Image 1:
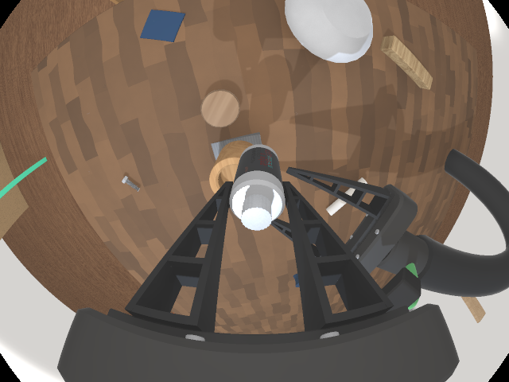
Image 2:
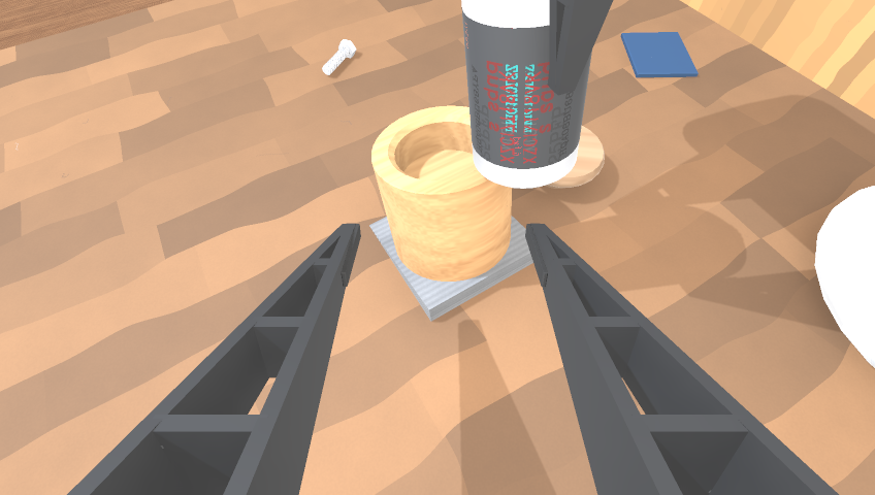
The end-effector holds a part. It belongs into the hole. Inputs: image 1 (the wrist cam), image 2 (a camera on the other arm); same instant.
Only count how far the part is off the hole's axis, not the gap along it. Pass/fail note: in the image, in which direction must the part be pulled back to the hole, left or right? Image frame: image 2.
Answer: Left
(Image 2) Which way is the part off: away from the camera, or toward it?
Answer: toward
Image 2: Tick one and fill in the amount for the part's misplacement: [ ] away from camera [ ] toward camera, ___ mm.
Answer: Toward camera, 11.5 mm
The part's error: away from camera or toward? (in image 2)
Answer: Toward the camera.
